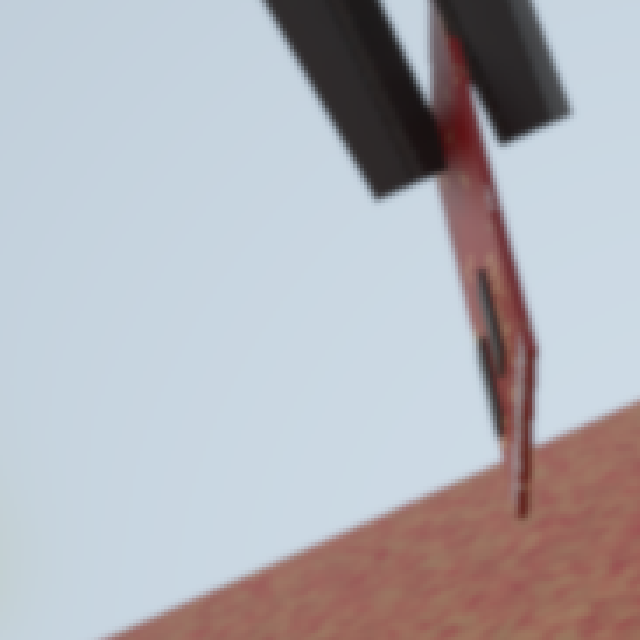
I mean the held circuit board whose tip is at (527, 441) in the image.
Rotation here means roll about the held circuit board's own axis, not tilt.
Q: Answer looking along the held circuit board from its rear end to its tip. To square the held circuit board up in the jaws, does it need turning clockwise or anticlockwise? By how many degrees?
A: 26 degrees clockwise

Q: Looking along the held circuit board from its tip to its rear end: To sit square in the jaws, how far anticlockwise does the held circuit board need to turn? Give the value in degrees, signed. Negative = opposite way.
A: 26

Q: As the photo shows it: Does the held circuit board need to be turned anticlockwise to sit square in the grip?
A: Yes
